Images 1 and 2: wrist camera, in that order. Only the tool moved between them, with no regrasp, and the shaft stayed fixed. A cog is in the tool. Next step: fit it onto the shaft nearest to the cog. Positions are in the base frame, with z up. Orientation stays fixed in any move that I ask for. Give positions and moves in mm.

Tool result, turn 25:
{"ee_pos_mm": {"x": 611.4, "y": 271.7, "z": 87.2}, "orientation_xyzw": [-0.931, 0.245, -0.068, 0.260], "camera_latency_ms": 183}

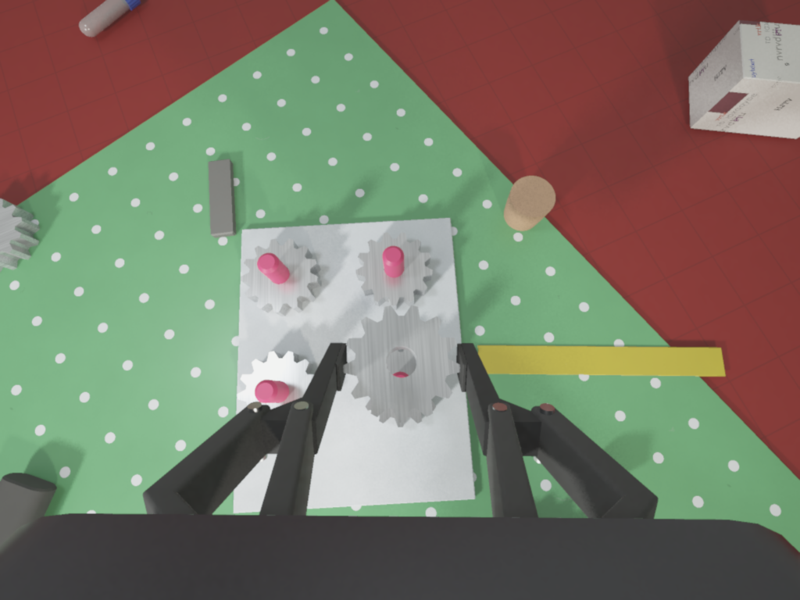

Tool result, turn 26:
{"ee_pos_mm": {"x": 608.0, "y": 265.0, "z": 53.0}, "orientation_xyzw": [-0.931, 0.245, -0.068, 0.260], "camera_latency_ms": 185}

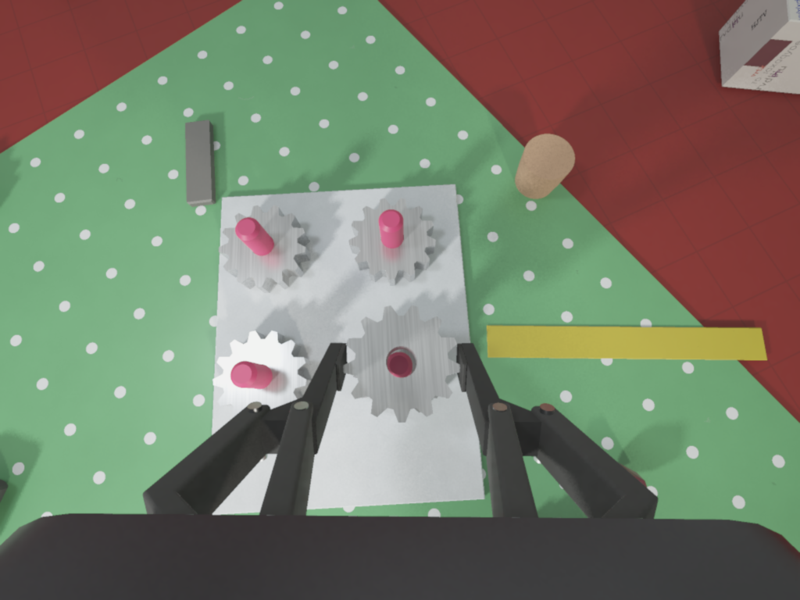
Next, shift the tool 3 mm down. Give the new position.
{"x": 608.0, "y": 265.0, "z": 50.0}
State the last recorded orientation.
[-0.931, 0.245, -0.068, 0.260]
